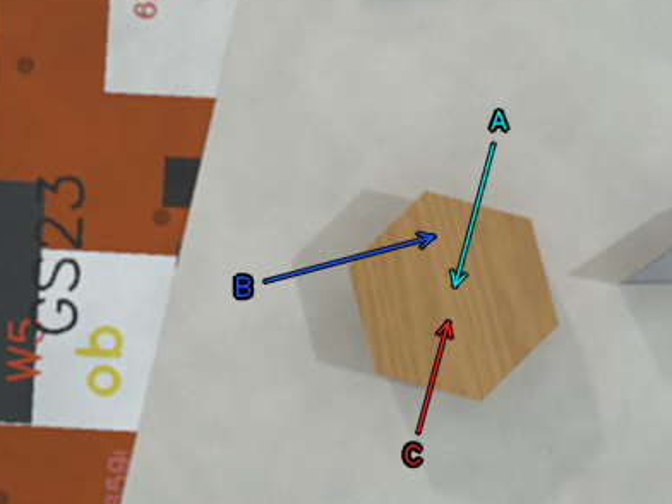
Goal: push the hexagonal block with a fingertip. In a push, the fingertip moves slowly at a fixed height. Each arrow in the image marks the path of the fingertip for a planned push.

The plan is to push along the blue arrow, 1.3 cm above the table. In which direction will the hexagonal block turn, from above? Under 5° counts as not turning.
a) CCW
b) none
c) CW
c
